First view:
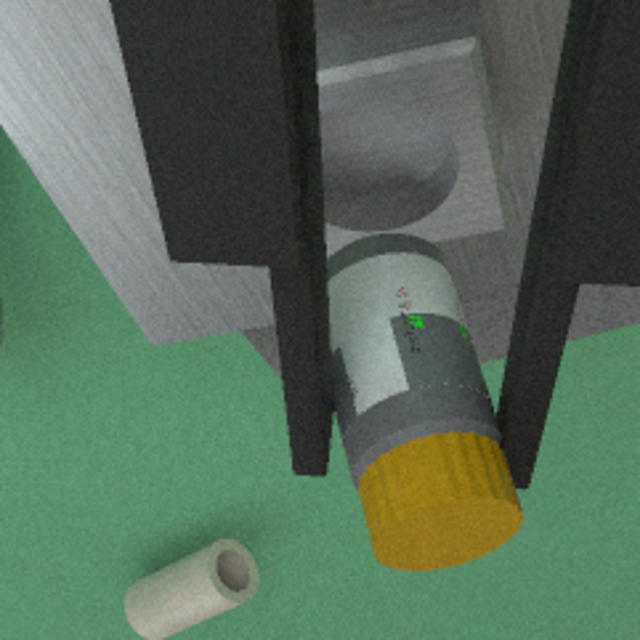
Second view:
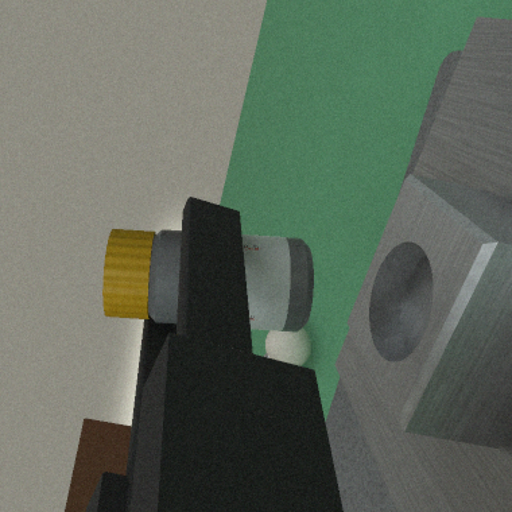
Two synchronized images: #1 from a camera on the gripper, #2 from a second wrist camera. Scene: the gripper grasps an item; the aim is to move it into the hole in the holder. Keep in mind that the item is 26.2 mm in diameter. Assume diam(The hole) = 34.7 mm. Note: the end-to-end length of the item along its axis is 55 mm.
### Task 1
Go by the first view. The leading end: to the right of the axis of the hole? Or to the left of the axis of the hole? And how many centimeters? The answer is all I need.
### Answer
left, 0.01 cm
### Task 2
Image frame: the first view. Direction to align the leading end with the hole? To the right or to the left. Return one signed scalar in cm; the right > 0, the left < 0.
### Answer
0.01
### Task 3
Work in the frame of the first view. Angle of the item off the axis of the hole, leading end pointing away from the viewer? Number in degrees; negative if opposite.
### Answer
-1
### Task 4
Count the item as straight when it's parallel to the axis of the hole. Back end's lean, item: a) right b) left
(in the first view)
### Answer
a
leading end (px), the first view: (375, 275)
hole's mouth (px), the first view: (372, 171)
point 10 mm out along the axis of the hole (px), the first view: (373, 208)
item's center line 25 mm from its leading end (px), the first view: (406, 384)
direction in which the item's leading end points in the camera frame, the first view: [-0.20, -0.85, 0.48]
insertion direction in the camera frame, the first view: [-0.02, -0.86, 0.50]
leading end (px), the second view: (304, 285)
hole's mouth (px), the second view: (398, 300)
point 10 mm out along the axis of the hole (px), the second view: (365, 294)
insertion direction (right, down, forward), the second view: [0.98, 0.20, 0.09]
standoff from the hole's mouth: 2.84 cm
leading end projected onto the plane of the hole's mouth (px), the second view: (399, 304)
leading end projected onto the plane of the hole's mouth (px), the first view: (371, 165)
